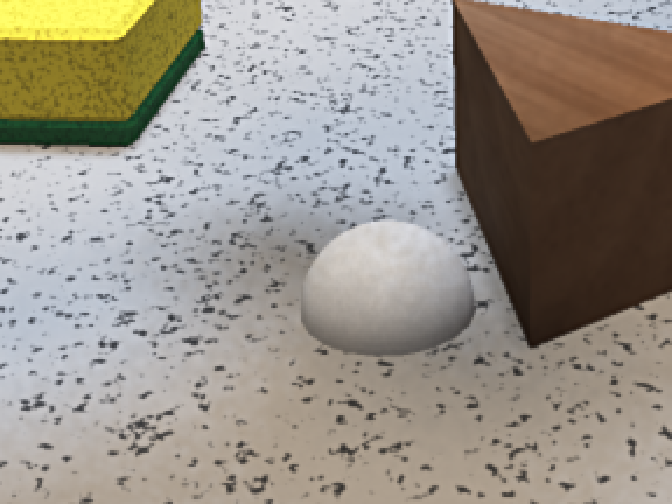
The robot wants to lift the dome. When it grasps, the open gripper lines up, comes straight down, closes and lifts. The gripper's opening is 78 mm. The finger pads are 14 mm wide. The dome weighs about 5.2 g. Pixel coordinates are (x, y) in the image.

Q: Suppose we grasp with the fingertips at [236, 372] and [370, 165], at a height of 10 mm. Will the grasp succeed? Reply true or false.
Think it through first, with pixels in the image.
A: Way in: clear.
The fingers overlap it by 5 mm from their tips.
They meet a corner or a slope.
That's too steep for friction to hold.
Answer: false
